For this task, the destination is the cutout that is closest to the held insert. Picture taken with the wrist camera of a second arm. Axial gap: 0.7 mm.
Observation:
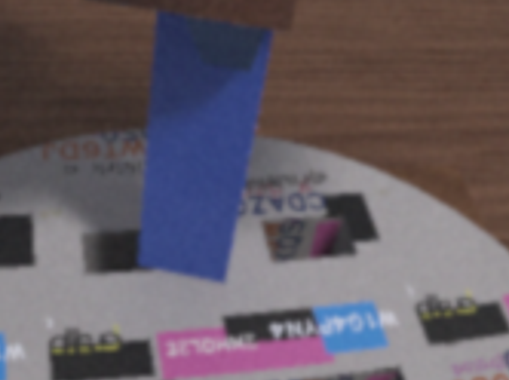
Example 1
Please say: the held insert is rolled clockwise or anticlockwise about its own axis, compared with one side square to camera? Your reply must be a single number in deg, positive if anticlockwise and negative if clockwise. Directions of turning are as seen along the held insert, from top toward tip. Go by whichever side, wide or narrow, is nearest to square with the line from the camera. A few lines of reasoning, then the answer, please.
Across its tip, its midline runs from [142, 248] to [228, 266]
Square to the camera, that would run from [142, 251] to [228, 263]
So it's rolled about 5° clockwise
So: -5
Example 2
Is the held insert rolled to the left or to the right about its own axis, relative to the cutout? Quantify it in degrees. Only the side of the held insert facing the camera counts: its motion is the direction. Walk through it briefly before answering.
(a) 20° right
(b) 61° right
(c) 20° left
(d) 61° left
Across its tip, its midline runs from [142, 248] to [228, 266]
Matched to the cutout, that would run from [142, 260] to [228, 254]
So it's rolled about 20° to the left
So: c
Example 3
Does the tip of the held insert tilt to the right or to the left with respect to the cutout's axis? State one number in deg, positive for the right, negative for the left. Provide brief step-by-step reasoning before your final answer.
Tip at [185, 257]
50 mm back along its center line: [206, 102]
If it were straight, that would be at [202, 92]
The difference has a component of 4.3 px to the right
At about 5.14 px/mm, that's 4.3 / 5.14 = 0.8 mm
Its top leans asin(0.8 / 50) = 1° that way, so its tip points to the left
So: -1
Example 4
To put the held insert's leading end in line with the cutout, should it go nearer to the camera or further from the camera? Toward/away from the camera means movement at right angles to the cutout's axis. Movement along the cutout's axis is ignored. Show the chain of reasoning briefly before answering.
Tip at [185, 257], cutout at [132, 250]
Gap along the axis ≈ 0.7 mm
Pushed straight in, it lands at [185, 259]
Its miss has a component of 5.2 px nearer to the camera
Scale that way ≈ 3.24 px/mm
Offset = 5.2 / 3.24 = 1.6 mm
So: Further
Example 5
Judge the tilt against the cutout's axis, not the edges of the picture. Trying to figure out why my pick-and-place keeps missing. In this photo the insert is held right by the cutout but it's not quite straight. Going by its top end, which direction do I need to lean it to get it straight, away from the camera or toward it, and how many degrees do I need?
Away from the camera, 3°
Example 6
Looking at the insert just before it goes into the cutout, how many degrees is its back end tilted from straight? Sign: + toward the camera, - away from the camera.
+3°
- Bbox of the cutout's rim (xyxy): [80, 227, 185, 275]
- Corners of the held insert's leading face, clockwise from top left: [147, 232], [231, 250], [224, 283], [138, 265]
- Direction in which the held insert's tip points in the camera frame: [-0.09, 0.70, 0.71]
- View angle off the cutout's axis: 40°
